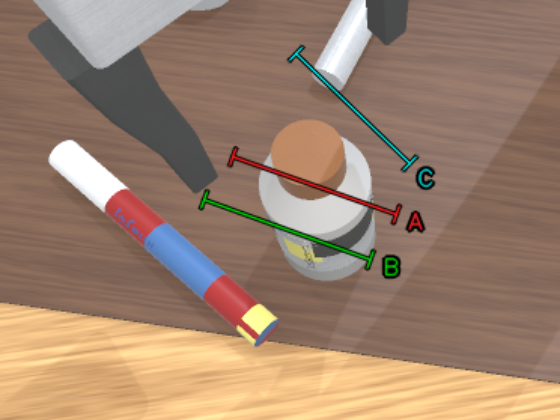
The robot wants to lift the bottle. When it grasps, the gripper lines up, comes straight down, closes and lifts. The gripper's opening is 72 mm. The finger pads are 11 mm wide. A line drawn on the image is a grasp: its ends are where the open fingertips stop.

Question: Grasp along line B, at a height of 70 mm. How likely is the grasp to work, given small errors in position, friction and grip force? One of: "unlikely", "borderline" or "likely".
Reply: unlikely
